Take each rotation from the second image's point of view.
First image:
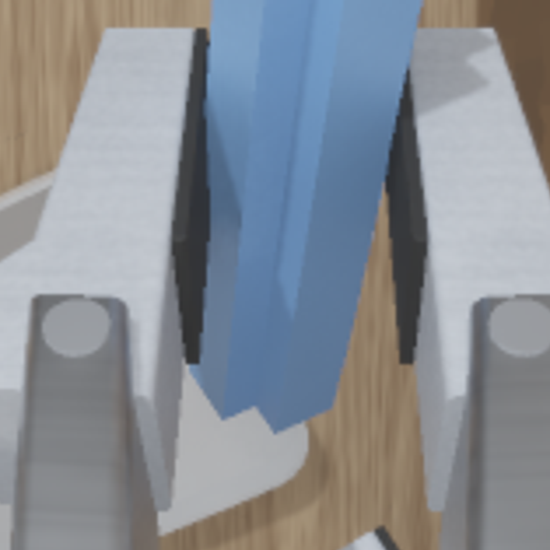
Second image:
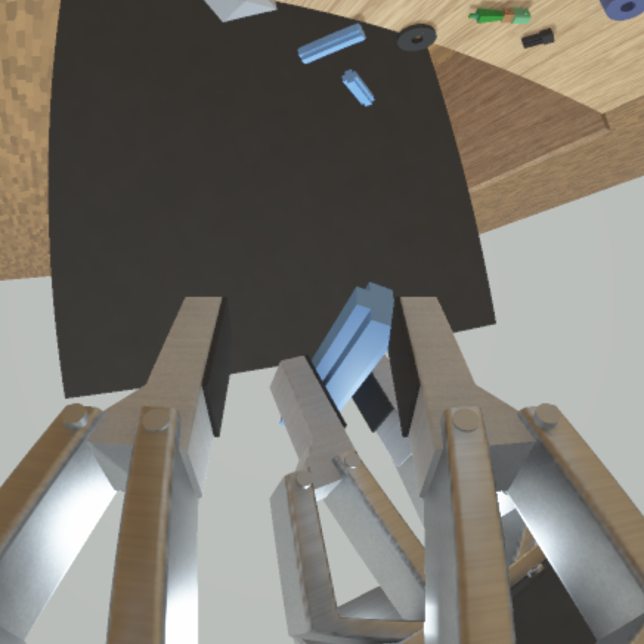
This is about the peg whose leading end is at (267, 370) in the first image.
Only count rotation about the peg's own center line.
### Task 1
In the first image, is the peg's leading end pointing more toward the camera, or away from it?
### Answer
Away

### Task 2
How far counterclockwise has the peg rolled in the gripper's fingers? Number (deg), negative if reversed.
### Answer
-32
